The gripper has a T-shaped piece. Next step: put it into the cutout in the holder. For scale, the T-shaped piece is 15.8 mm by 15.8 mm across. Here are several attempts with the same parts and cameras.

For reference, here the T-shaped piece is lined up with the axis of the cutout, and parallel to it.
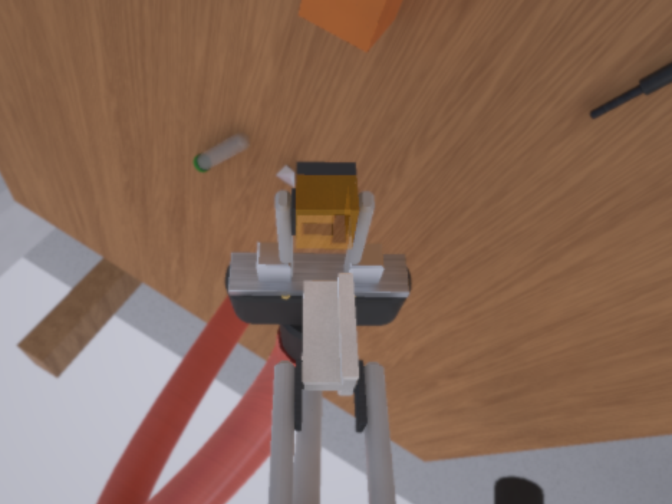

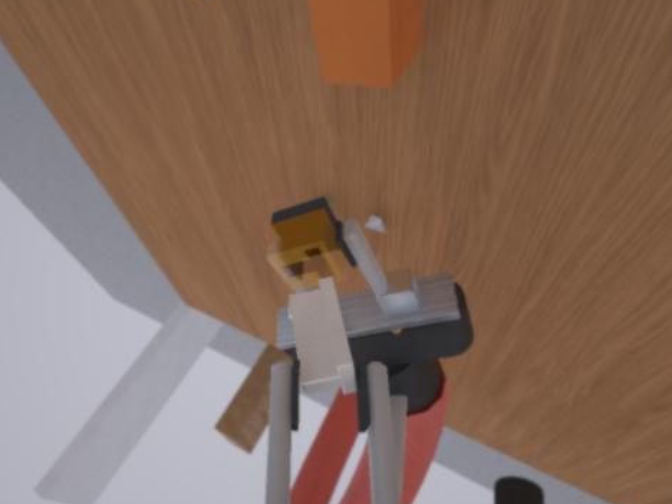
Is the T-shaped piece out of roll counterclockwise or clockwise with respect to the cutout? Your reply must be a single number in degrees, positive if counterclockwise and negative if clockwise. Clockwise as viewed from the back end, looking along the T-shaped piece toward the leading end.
-13
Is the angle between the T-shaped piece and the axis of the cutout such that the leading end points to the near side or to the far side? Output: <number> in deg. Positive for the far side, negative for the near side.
6
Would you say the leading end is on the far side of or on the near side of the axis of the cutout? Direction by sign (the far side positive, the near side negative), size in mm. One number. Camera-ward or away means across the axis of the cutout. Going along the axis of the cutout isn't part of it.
0.3
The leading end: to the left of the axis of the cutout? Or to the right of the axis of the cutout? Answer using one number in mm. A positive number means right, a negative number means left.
3.3
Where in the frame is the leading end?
(312, 295)
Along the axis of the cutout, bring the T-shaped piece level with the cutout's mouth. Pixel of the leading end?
(314, 270)
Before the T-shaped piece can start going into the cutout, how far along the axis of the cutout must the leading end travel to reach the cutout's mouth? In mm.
11.8 mm

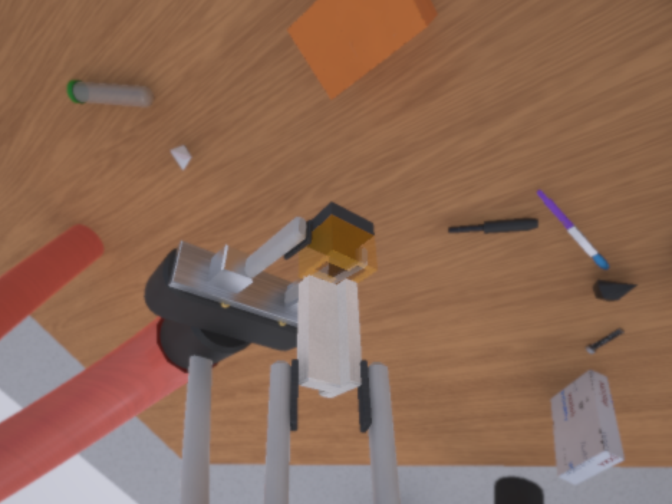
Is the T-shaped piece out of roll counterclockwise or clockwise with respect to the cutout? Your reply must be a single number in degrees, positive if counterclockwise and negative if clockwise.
3
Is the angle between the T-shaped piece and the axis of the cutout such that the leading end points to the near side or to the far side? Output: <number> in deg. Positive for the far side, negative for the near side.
0
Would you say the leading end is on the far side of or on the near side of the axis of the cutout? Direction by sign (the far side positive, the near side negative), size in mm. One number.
-16.5
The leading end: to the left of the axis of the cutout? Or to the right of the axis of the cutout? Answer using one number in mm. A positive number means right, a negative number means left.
-5.1
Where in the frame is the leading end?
(323, 284)
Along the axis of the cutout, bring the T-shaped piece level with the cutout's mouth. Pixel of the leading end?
(323, 249)
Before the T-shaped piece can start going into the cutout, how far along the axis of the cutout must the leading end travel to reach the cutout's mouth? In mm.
15.1 mm

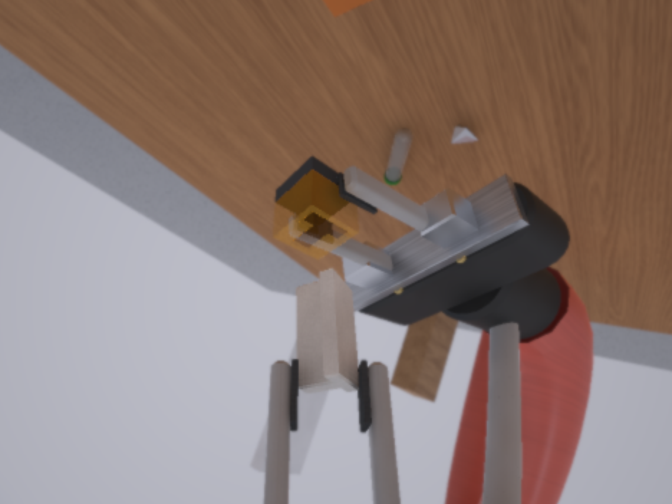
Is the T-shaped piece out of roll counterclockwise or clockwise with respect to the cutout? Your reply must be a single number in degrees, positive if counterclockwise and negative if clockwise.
-23
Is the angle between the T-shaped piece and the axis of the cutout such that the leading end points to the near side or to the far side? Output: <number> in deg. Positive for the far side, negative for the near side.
0
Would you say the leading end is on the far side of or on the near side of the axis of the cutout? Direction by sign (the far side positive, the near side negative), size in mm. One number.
1.7
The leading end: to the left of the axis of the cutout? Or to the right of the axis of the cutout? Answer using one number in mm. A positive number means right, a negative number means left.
2.0
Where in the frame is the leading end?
(321, 284)
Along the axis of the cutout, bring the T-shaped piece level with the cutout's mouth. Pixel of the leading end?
(320, 238)
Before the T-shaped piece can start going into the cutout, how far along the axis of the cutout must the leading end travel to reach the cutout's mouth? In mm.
19.6 mm

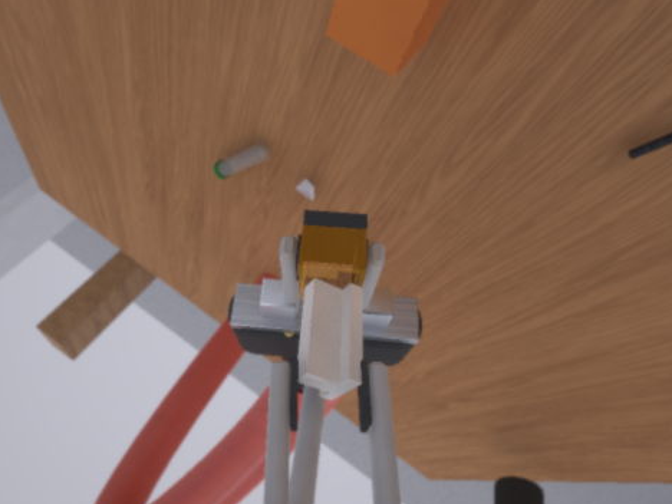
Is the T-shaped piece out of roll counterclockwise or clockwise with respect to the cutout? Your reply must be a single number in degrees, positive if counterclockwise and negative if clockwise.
-29
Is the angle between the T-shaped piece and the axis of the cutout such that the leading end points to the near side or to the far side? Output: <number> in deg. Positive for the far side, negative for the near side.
6
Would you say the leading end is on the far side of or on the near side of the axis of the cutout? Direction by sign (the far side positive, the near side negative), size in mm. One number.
0.2
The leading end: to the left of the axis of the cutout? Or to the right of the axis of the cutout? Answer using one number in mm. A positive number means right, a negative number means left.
0.0
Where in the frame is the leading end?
(329, 289)
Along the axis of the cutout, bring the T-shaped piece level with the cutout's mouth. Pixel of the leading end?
(329, 286)
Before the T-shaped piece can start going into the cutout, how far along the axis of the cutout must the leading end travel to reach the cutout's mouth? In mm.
1.3 mm

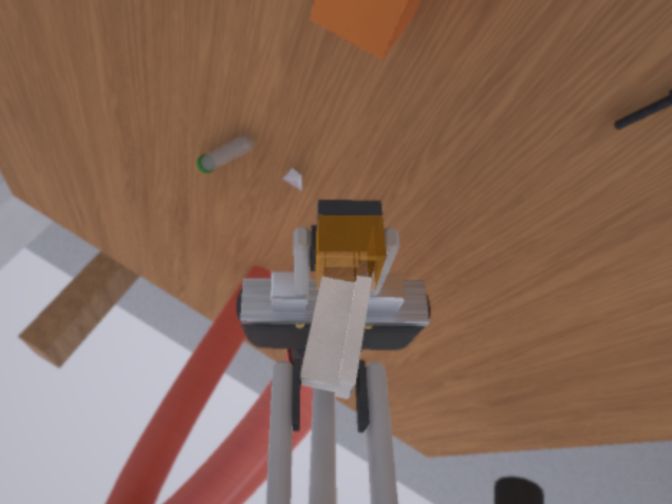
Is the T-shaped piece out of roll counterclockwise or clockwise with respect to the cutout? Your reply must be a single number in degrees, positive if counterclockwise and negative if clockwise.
0
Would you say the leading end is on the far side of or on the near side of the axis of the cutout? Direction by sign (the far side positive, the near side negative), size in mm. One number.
-2.2
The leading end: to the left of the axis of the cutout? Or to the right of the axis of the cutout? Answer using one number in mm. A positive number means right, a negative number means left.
-1.4
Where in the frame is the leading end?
(345, 284)
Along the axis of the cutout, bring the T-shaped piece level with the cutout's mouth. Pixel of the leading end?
(344, 271)
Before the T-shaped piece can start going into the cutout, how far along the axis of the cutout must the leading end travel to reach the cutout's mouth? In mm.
4.9 mm
